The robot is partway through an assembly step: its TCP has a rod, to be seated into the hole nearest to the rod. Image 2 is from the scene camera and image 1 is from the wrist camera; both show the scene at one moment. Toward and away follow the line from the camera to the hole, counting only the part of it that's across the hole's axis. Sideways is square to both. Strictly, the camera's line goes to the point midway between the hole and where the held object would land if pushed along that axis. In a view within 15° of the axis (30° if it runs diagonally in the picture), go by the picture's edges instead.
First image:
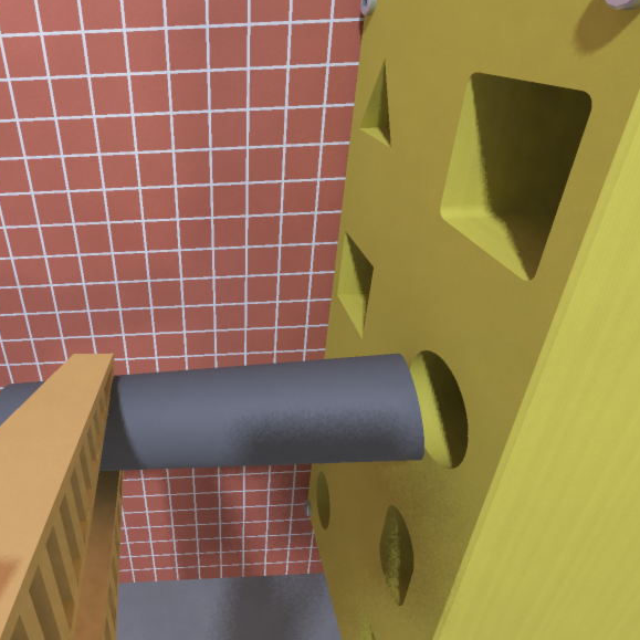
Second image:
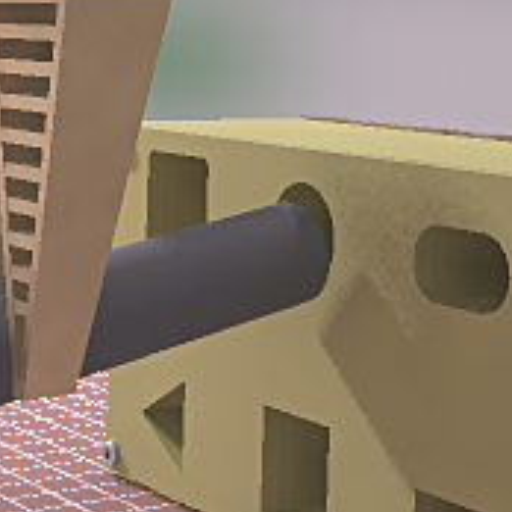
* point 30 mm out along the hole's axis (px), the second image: (190, 242)
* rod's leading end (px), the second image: (292, 252)
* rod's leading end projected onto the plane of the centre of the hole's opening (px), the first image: (426, 403)
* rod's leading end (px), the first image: (408, 404)
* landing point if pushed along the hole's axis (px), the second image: (307, 251)
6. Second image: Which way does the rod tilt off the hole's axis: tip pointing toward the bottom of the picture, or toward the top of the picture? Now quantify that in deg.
9.8° up
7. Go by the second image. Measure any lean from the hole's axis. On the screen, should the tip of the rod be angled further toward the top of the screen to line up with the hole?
No
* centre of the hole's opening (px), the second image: (301, 236)
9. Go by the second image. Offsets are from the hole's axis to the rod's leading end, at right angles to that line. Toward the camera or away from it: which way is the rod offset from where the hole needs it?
Toward
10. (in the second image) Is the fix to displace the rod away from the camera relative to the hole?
Yes
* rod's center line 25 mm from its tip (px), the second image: (211, 277)
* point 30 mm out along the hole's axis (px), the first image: (300, 412)
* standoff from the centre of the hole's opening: 4.1 mm
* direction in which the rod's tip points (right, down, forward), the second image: [0.69, -0.14, 0.71]
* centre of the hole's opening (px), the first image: (434, 407)
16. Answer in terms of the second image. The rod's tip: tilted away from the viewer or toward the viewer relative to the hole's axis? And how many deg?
8.7° away
